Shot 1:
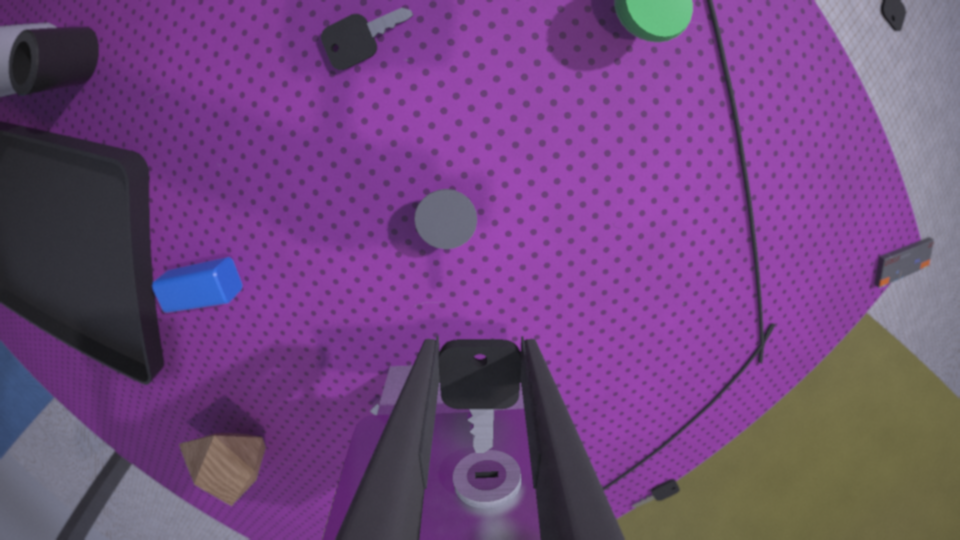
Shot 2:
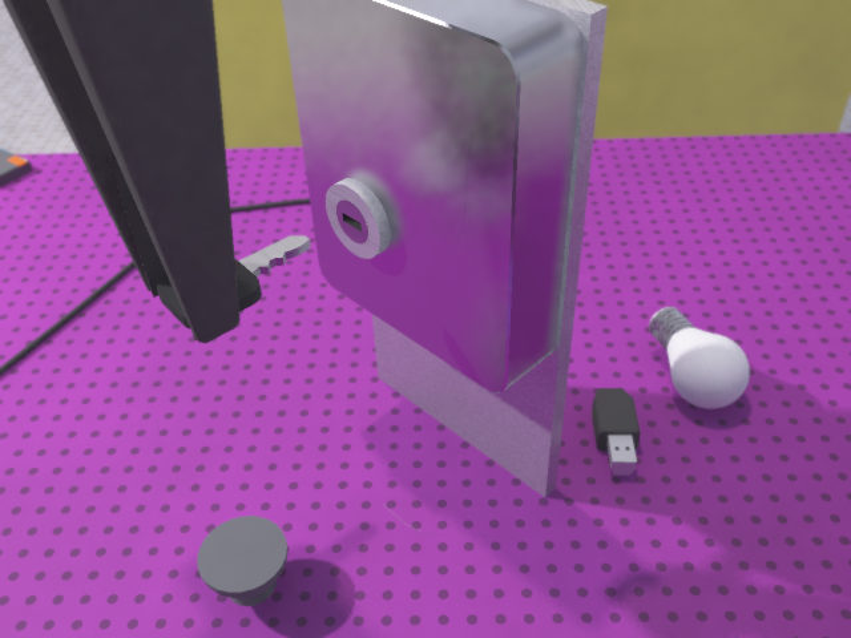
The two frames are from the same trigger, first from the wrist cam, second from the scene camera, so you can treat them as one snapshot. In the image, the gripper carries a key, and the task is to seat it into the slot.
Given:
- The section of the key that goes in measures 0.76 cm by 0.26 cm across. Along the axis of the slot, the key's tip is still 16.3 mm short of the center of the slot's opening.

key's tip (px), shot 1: (479, 450)
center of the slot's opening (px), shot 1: (486, 474)
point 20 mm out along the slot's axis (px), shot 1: (481, 436)
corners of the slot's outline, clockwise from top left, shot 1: (474, 472), (498, 470), (498, 477), (474, 478)
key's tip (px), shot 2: (307, 241)
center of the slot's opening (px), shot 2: (352, 222)
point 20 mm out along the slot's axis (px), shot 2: (296, 253)
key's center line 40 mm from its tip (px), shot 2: (173, 307)
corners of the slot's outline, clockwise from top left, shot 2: (342, 212), (361, 223), (362, 232), (343, 220)
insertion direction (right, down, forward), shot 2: [0.71, -0.48, 0.52]
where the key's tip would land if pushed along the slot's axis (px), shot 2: (353, 216)
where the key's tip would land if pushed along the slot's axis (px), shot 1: (484, 480)
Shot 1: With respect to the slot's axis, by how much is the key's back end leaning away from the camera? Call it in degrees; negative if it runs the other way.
1
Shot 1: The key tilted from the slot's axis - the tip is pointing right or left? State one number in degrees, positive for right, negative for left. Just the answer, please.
-5
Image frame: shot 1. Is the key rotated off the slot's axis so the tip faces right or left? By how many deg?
left, 5 degrees
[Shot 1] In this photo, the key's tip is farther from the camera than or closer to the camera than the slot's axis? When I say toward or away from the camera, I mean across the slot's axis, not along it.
closer
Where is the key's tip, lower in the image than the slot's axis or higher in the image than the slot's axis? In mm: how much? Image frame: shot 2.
higher, 1.3 mm
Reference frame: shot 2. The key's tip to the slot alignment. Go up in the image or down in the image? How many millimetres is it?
down, 1.3 mm
